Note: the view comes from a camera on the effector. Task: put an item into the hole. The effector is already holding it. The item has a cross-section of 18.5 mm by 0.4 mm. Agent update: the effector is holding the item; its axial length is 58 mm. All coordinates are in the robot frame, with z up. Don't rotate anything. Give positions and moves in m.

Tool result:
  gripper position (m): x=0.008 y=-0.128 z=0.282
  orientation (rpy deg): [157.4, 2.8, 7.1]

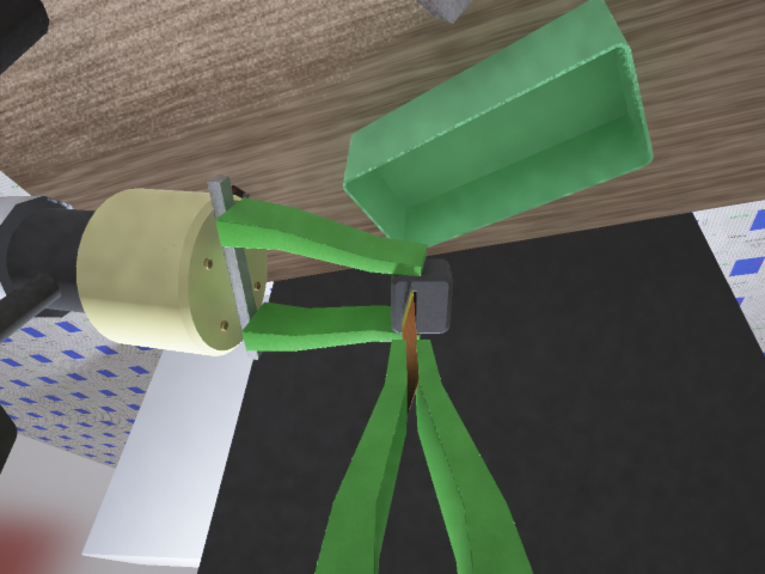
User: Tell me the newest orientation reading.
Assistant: [157.4, 2.8, 7.1]
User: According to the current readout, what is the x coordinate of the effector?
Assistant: 0.008 m
